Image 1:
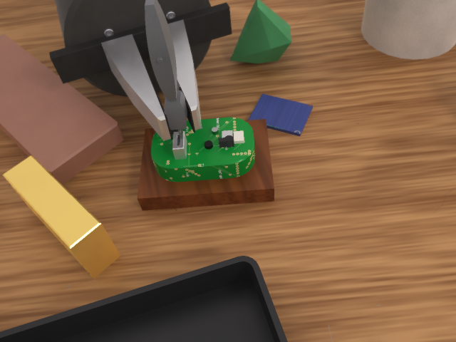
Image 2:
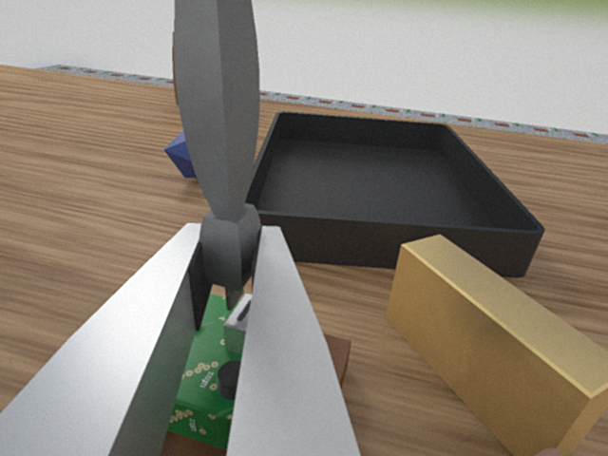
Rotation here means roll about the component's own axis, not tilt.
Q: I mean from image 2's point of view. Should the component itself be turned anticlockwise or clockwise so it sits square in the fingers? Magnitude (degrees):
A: 19° anticlockwise

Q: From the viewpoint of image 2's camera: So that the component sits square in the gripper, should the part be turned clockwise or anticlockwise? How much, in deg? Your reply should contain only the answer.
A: 19° anticlockwise

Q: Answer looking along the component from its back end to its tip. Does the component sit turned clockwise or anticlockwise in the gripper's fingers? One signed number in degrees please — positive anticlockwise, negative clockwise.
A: -19
